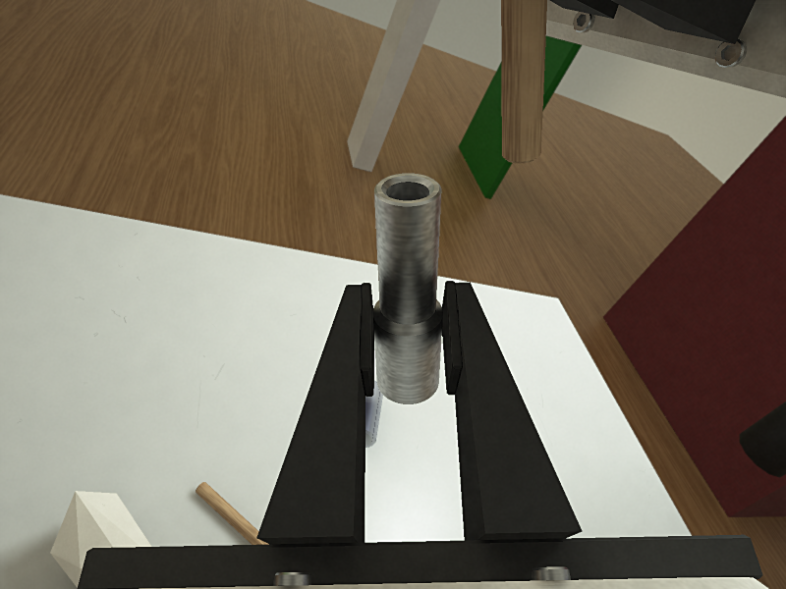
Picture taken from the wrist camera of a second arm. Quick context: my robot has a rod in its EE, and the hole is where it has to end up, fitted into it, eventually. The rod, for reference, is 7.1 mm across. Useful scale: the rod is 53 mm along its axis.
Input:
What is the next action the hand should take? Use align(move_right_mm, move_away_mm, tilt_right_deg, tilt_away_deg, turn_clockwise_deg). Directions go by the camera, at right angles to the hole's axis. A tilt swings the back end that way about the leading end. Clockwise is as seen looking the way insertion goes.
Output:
align(-20.0, -13.2, 7, -2, 0)
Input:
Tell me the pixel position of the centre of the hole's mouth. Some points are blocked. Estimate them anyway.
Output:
[407, 187]
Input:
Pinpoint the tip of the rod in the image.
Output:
[521, 157]
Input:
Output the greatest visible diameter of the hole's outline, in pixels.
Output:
43
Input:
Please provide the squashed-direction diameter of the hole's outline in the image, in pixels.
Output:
21
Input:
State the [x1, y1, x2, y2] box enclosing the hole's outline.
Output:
[386, 177, 429, 198]
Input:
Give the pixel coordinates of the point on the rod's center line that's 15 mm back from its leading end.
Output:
[522, 74]
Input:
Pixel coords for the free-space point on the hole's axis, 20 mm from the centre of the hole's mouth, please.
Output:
[407, 67]
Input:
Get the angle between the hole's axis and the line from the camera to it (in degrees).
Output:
62
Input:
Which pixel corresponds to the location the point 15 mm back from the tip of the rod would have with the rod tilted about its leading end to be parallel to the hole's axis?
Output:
[533, 74]
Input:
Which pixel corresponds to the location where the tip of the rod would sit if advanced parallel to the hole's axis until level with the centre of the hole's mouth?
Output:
[521, 159]
